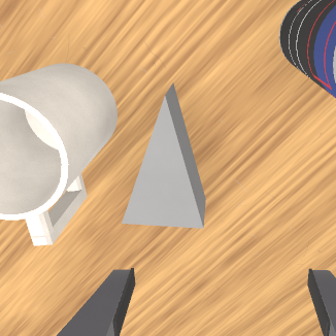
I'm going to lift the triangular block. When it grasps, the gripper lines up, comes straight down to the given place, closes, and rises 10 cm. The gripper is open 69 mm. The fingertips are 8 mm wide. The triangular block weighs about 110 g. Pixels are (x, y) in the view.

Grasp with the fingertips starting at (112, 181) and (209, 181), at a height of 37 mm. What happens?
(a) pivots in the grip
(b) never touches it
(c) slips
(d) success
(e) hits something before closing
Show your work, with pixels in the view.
Way in: clear.
The fingers overlap it by 5 mm from their tips.
Width at the pads: 41 mm
Once gripped, the pads press on it about 15° from head-on.
Weight: about 110 g
Center of mass: (167, 172), 1 mm horizontally from the middle of where it's gripped
The pads can hold that.
Answer: d
